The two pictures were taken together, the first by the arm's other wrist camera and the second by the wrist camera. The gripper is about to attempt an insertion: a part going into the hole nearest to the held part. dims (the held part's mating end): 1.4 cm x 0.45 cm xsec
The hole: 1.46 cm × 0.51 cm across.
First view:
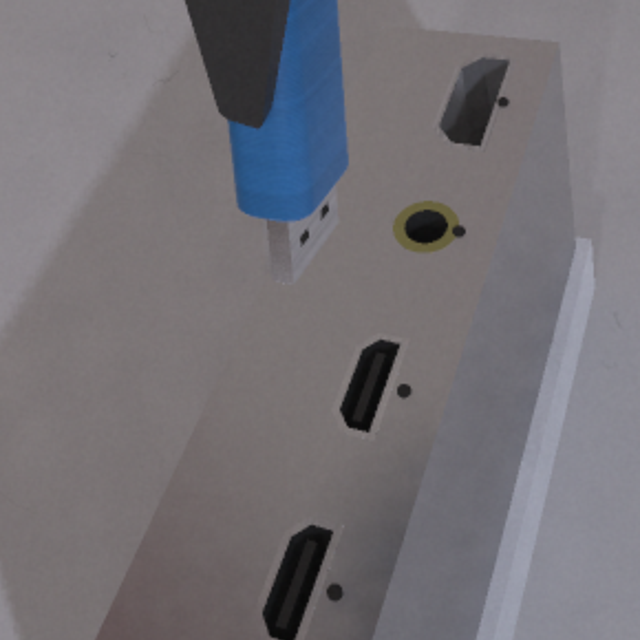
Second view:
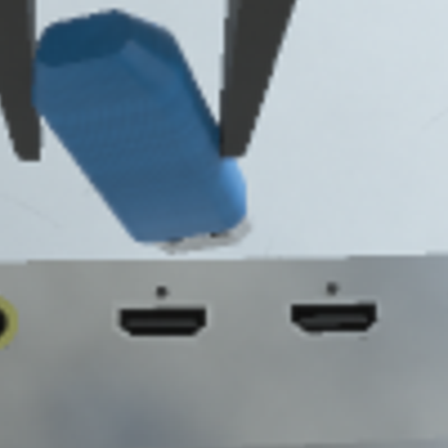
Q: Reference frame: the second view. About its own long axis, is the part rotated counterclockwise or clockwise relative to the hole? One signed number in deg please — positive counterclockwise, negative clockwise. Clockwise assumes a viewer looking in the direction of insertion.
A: 0
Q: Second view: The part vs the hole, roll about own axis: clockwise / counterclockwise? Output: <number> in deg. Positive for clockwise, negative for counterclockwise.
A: 0
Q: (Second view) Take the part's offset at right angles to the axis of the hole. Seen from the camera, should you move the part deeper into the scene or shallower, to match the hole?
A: Deeper
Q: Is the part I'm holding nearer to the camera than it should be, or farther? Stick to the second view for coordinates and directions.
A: It's nearer than it should be.
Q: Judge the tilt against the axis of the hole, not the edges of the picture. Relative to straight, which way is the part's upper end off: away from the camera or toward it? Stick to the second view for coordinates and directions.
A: Its upper end is off toward the camera.
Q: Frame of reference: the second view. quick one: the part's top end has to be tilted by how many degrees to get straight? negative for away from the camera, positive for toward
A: -3°
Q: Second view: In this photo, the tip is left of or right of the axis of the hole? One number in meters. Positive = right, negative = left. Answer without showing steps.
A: 0.0045
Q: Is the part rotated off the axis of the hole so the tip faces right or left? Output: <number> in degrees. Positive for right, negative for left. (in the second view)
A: 19
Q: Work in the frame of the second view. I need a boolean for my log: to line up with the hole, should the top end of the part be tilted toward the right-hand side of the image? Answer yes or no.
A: yes
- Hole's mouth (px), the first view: [368, 383]
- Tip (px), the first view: [300, 251]
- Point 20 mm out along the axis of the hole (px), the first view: [343, 296]
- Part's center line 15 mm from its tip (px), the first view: [290, 141]
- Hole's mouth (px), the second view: [162, 322]
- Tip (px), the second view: [203, 235]
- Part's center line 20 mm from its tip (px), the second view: [162, 167]
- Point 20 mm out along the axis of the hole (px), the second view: [167, 270]
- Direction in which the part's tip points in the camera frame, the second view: [0.34, 0.50, 0.79]
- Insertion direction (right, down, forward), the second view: [0.02, 0.54, 0.84]
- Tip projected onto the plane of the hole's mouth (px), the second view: [189, 329]
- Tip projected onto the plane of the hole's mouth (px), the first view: [348, 407]
